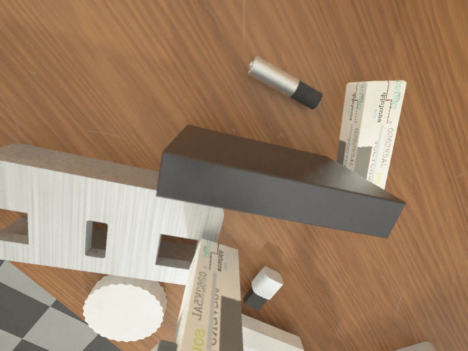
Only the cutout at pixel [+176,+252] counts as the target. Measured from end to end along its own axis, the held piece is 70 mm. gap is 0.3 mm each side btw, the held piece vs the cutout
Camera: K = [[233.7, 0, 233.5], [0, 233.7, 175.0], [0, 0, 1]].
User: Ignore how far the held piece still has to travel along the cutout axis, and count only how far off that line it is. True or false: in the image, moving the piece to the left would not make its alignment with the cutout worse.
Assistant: True
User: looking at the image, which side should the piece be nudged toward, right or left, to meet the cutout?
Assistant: left
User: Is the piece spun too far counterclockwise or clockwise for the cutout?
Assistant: Clockwise
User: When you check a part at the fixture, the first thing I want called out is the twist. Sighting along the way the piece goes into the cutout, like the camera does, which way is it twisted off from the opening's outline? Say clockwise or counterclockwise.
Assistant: clockwise
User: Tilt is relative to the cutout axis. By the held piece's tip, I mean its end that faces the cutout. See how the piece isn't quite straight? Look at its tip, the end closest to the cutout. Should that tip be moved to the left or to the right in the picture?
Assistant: Left
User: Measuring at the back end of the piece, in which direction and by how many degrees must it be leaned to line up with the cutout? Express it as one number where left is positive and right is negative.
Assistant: -3°
